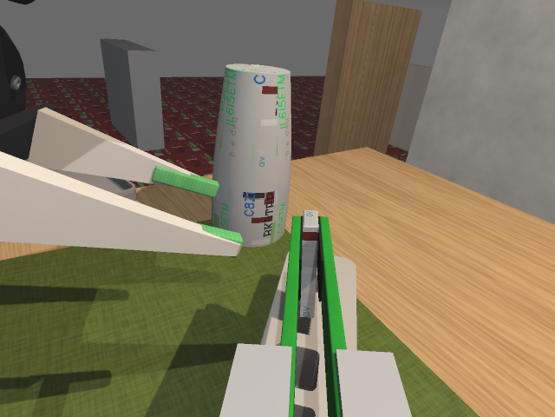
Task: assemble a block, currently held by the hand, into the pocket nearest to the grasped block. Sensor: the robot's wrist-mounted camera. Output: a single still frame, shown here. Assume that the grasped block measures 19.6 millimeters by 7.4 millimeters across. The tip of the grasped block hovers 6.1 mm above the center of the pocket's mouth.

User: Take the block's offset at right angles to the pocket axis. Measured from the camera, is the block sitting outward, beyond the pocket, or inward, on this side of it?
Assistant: Outward
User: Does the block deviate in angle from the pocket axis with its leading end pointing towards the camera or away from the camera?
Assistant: towards
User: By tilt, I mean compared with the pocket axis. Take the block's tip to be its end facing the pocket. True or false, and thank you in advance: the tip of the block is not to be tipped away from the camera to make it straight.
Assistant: False
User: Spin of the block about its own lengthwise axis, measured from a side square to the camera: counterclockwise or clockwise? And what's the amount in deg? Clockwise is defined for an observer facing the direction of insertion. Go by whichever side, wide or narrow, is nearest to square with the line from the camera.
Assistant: 1° counterclockwise
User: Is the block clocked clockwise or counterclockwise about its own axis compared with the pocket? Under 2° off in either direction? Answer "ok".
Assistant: counterclockwise
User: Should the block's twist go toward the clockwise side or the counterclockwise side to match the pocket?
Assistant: clockwise
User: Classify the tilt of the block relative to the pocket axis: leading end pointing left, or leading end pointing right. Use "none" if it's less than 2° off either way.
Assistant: right
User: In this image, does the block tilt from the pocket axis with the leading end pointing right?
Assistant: yes
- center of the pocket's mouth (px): (303, 318)
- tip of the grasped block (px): (307, 306)
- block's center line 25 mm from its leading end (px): (308, 267)
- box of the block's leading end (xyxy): [301, 295, 312, 317]
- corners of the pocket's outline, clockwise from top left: (298, 303), (312, 306), (308, 334), (293, 330)
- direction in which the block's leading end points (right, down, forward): [0.00, 0.92, 0.38]
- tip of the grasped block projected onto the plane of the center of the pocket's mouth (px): (305, 314)
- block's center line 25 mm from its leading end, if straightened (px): (313, 270)
